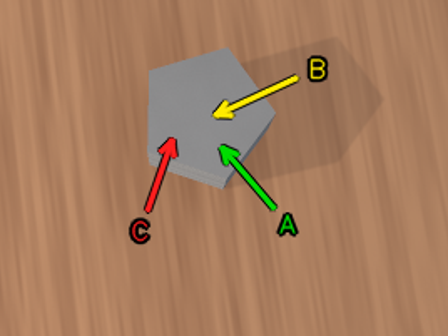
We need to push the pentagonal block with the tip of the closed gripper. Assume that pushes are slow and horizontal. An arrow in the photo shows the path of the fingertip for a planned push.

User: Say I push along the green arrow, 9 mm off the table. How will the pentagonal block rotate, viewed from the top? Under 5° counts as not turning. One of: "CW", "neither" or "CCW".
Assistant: neither
